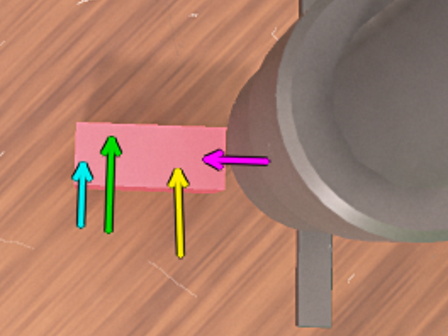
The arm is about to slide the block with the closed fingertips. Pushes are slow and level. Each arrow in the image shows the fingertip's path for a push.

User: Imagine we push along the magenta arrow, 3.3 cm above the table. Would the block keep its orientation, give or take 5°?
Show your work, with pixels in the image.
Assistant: The push goes from (266, 161) to (206, 159).
In the image, it goes mostly left.
The center of mass is at (147, 159).
The push's line passes through the center of mass.
Pushing left, through the center of mass, slides it with almost no turn.
Answer: Yes
